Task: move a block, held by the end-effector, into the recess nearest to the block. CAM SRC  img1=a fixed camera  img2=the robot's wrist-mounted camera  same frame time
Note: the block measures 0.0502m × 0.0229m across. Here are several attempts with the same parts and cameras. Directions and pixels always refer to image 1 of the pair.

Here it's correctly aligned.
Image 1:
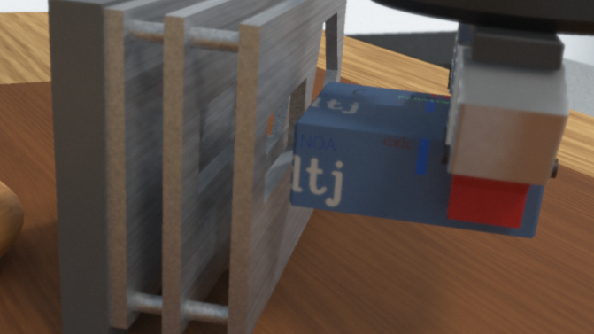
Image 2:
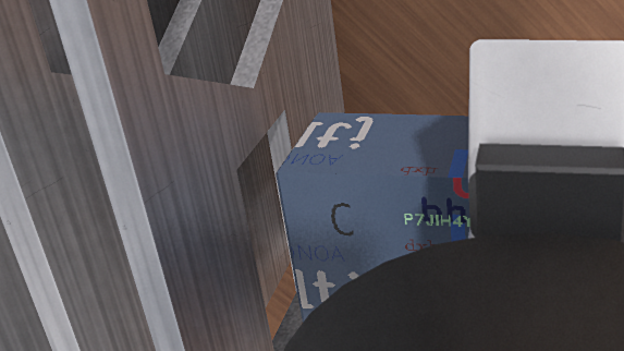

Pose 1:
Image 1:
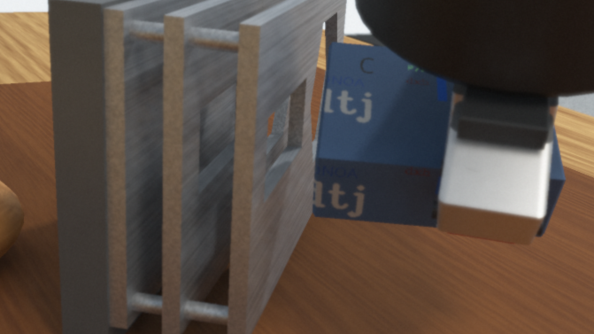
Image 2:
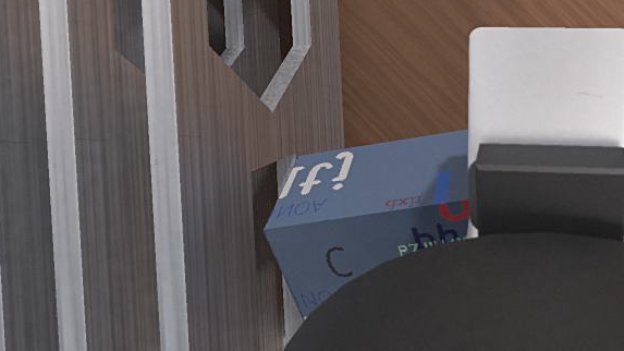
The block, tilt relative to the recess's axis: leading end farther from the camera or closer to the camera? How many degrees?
7° closer
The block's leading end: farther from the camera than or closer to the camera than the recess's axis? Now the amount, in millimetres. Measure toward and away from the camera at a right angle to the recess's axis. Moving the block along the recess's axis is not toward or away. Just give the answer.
1 mm closer
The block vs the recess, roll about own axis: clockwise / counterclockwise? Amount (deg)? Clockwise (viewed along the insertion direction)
26° counterclockwise
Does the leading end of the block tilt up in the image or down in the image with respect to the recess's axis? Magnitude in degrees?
2° down
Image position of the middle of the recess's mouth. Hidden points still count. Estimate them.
[287, 134]

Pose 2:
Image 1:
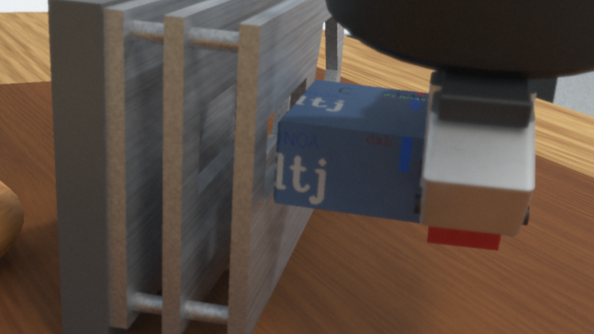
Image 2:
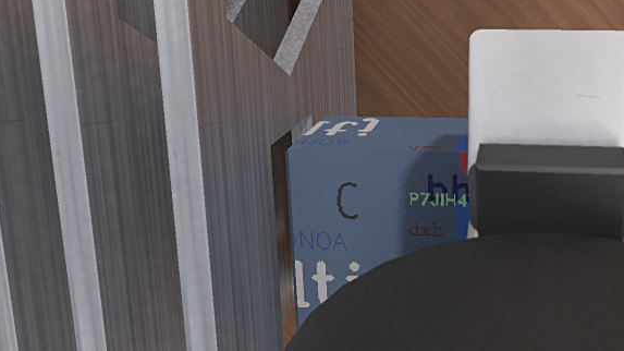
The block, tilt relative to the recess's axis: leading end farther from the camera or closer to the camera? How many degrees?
0°
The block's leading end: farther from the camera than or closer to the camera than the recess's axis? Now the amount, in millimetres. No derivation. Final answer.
0 mm
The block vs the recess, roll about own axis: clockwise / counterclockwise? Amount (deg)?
0°
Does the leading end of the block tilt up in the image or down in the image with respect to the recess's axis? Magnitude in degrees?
0°
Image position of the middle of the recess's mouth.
[287, 134]

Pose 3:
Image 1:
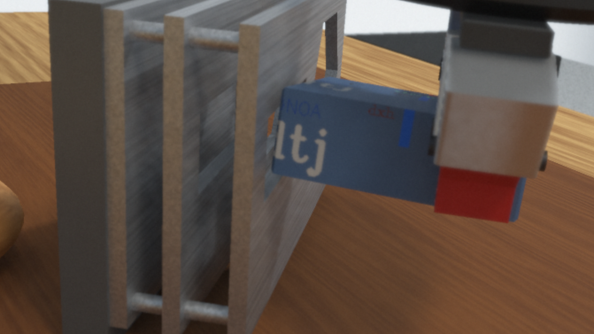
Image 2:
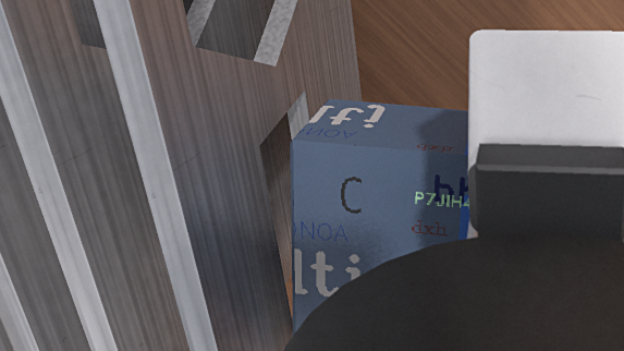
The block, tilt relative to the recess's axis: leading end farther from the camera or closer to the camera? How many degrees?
4° farther
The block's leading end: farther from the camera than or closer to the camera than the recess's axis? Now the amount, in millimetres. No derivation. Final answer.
0 mm
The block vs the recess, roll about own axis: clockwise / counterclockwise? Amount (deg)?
8° clockwise
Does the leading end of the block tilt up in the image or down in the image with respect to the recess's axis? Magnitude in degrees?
3° up
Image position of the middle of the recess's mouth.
[287, 134]
